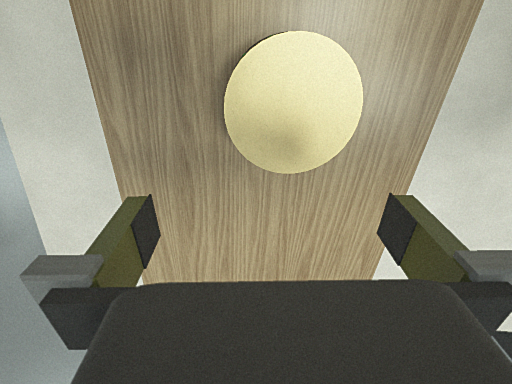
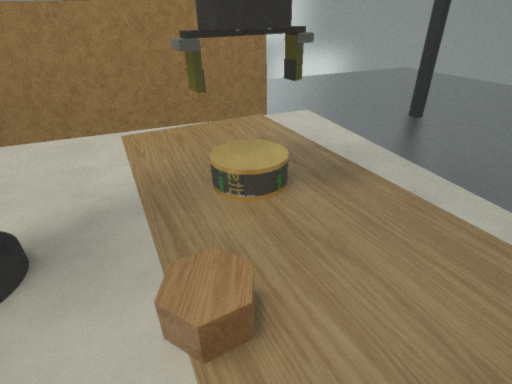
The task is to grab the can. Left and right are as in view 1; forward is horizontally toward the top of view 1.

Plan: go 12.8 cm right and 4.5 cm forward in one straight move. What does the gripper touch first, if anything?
Nothing
